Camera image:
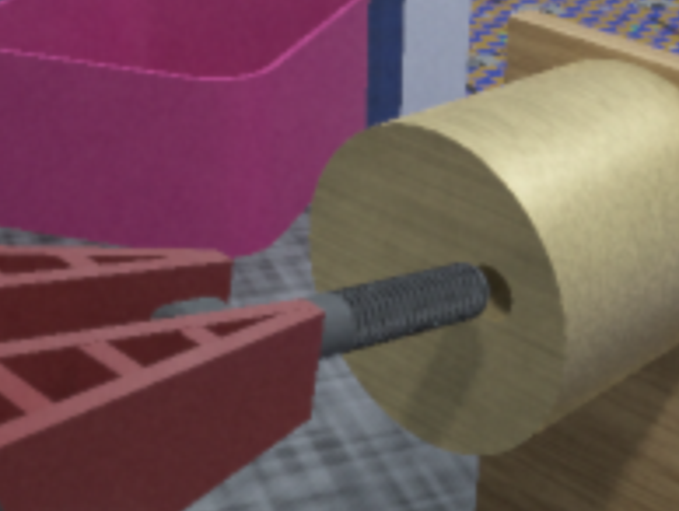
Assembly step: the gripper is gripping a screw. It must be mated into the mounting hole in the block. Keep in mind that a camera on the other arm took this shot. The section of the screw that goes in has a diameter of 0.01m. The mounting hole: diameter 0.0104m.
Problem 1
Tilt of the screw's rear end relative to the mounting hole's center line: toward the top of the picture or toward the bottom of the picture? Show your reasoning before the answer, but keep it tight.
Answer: Leading end at [468, 290]
30 mm back along its center line: [332, 323]
If it were straight, that would be at [335, 353]
The difference has a component of 28.3 px toward the top of the picture
At about 6.61 px/mm, that's 28.3 / 6.61 = 4.3 mm
Its rear end leans asin(4.3 / 30) = 8° that way, so its leading end points toward the bottom of the picture
=> Up

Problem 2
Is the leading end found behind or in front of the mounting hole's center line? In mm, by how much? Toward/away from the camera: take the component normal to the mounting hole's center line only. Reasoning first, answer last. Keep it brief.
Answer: Leading end at [468, 290], mounting hole at [489, 293]
Gap along the axis ≈ 7.2 mm
Pushed straight in, it lands at [496, 276]
Its miss has a component of 13.2 px toward the viewer
Scale that way ≈ 3.97 px/mm
Offset = 13.2 / 3.97 = 3.3 mm
=> In front, 3.3 mm

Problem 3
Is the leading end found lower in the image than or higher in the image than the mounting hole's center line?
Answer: Higher
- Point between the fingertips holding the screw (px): [261, 332]
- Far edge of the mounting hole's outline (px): [471, 301]
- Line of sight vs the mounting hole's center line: 47°
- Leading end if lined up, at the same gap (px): [461, 306]
